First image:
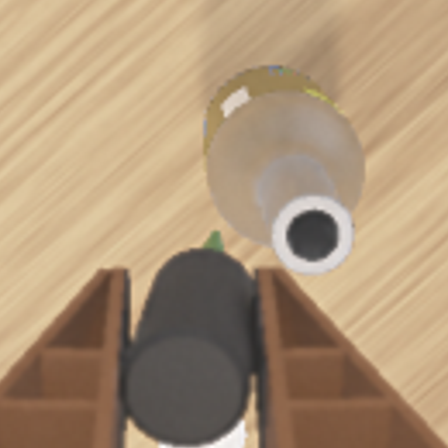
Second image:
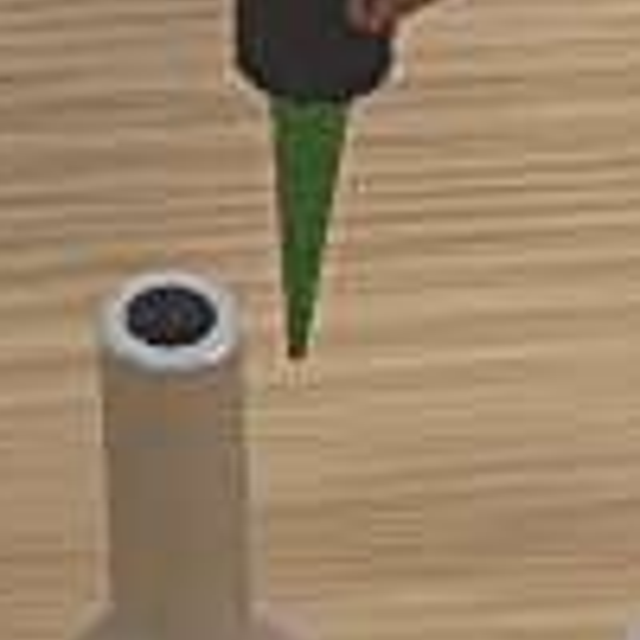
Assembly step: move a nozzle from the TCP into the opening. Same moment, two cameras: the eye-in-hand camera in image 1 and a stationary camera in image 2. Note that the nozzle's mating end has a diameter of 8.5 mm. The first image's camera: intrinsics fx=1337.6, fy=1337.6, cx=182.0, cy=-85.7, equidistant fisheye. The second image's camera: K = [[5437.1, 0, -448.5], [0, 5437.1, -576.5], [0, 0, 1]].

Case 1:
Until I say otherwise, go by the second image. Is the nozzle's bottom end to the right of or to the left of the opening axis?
right

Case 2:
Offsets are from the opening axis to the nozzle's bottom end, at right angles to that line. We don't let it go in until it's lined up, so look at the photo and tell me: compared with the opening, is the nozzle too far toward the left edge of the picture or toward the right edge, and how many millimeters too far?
Toward the right edge, 12 mm

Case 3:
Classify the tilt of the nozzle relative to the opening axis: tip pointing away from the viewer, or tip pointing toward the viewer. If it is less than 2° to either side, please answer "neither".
away

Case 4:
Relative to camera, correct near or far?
Far

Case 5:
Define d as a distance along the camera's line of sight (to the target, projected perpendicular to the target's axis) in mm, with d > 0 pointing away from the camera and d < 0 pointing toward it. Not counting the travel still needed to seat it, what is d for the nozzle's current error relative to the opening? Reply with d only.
-11
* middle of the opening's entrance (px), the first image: (313, 235)
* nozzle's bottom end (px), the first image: (215, 234)
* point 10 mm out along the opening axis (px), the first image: (318, 249)
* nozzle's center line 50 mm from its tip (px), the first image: (198, 323)
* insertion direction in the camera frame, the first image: [0.00, 0.00, 1.00]
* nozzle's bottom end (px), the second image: (296, 355)
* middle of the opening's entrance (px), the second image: (170, 316)
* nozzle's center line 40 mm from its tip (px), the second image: (313, 40)
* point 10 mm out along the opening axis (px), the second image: (167, 239)
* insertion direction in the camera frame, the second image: [0.09, 0.85, 0.53]
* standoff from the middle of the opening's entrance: 5 mm
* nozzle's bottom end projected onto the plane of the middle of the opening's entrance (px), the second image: (297, 394)
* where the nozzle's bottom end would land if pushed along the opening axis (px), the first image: (215, 227)

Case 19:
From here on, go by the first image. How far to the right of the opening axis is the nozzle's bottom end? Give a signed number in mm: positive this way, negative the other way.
-17

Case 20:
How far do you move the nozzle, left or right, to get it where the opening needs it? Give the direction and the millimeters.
17 mm right

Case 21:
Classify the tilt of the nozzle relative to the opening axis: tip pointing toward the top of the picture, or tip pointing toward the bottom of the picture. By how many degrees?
down, 0.1°
